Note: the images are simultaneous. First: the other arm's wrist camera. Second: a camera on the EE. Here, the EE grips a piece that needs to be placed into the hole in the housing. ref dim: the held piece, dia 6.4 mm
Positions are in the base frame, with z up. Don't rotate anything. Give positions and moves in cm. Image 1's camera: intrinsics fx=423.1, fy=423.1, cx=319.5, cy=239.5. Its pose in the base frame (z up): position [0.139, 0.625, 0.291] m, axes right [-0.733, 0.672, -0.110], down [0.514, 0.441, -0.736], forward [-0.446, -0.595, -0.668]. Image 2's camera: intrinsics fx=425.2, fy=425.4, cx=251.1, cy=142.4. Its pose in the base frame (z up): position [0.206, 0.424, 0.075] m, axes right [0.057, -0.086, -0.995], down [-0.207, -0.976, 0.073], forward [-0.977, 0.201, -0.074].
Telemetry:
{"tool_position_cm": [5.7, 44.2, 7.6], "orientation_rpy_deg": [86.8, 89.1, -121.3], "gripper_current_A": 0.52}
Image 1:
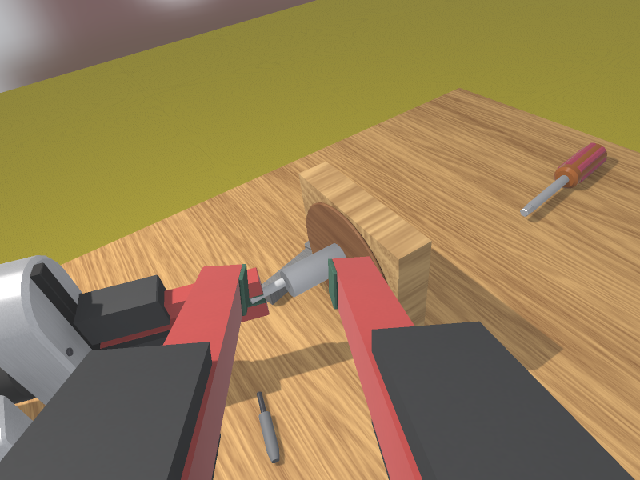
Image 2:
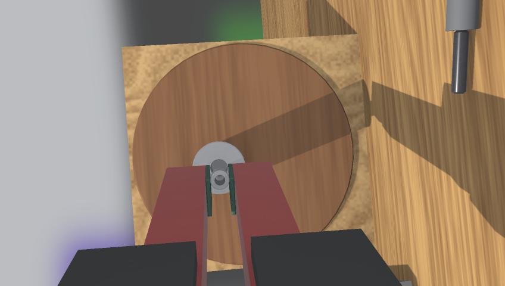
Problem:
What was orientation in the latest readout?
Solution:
[86.8, 89.1, -121.3]

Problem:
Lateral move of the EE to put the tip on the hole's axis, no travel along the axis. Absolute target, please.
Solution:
[5.8, 44.5, 7.6]

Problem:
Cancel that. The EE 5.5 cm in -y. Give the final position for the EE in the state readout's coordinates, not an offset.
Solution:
[5.7, 38.7, 7.6]
